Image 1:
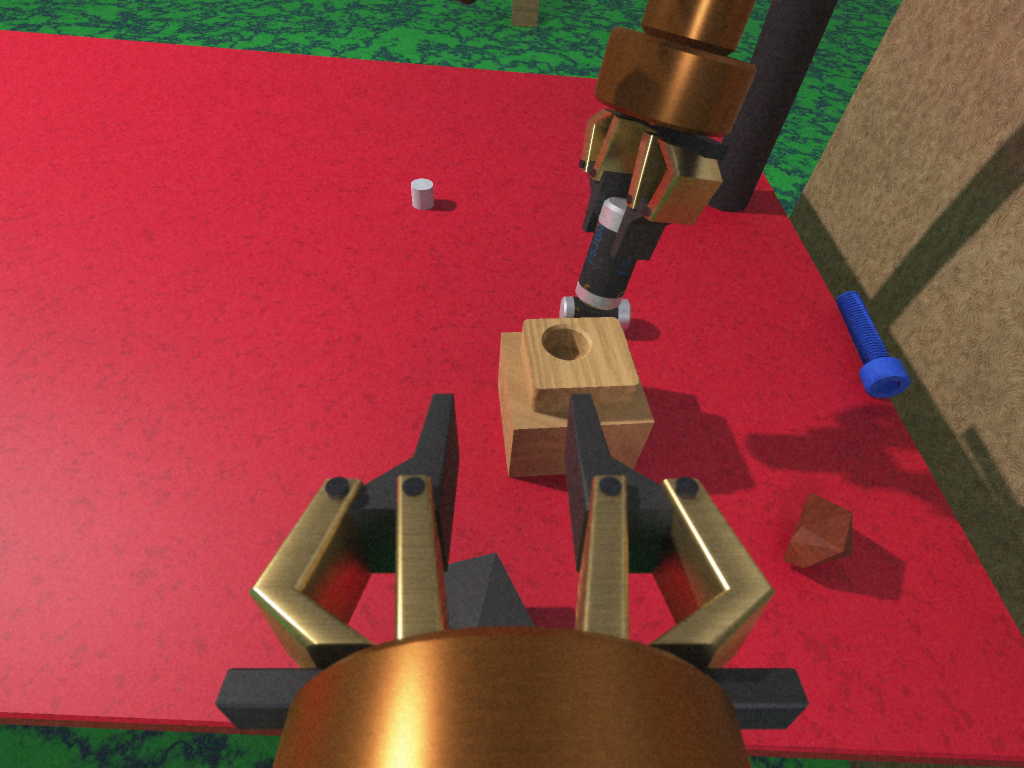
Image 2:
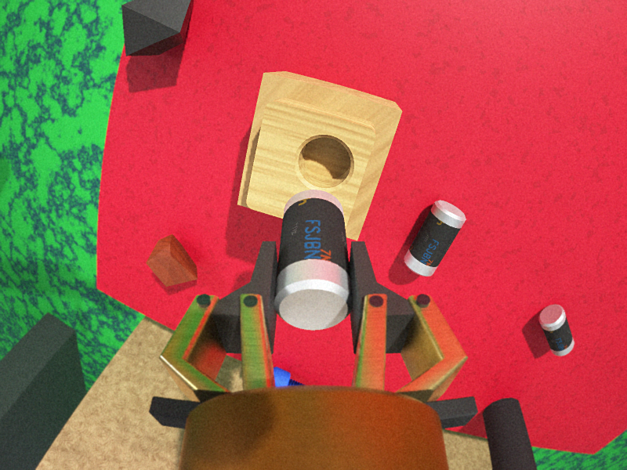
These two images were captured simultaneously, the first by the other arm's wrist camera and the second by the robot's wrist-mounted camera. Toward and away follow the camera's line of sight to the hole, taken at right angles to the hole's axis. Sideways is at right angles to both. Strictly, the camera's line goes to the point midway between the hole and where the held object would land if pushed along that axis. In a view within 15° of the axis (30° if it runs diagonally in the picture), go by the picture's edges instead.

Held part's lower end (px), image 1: (596, 299)
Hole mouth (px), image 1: (566, 341)
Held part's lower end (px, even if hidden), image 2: (313, 212)
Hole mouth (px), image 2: (323, 164)
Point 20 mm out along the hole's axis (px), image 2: (318, 175)
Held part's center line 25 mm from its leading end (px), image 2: (313, 247)
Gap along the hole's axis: 32.6 mm
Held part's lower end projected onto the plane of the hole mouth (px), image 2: (322, 189)
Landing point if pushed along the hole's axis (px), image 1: (587, 337)
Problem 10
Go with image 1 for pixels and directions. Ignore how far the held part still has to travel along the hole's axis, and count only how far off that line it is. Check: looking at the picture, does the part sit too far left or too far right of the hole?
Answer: Too far right
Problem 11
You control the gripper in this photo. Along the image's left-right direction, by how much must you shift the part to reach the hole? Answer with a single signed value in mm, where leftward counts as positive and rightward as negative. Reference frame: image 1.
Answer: +12.4 mm
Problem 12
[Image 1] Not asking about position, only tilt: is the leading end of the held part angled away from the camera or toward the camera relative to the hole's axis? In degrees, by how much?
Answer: 14.3 deg toward
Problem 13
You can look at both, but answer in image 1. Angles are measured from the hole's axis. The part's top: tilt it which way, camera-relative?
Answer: Toward the camera.
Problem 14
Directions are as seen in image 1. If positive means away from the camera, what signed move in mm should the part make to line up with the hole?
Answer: -7.4 mm
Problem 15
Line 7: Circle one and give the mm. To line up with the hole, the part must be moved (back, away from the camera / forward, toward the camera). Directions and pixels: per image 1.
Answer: Forward, toward the camera, 7.4 mm
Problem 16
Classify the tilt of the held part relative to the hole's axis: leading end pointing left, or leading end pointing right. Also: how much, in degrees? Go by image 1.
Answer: 5.9 deg left
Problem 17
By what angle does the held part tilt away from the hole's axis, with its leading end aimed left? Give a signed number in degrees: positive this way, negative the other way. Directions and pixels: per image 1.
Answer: 5.9
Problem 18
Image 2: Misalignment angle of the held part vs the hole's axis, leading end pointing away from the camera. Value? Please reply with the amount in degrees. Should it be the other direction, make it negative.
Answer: -9.1
